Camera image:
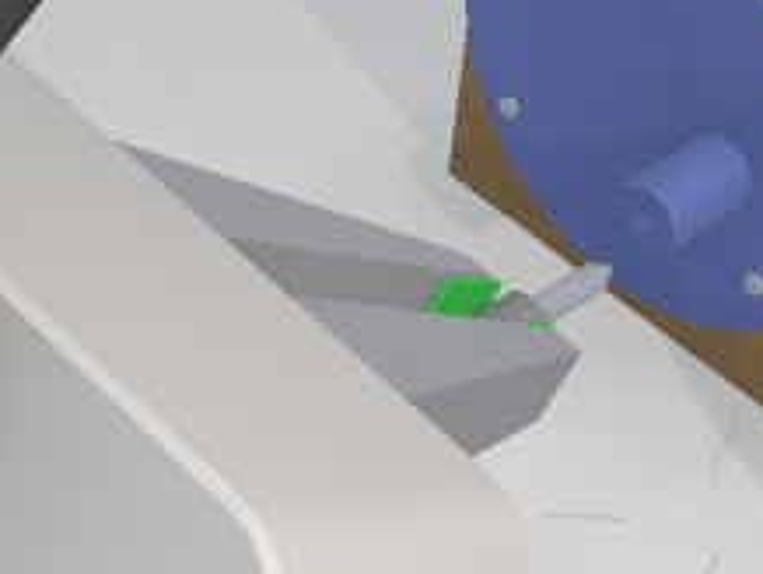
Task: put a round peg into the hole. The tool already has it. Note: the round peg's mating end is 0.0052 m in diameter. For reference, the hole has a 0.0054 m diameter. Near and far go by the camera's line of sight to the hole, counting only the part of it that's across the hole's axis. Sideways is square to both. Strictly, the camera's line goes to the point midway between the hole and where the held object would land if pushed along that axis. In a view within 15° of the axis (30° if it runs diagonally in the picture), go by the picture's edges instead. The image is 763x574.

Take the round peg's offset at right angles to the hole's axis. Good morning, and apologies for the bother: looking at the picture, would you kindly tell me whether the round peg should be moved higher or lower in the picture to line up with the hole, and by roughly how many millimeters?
Higher, by 3.3 mm
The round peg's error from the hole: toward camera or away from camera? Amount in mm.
Away from camera, 2.6 mm.
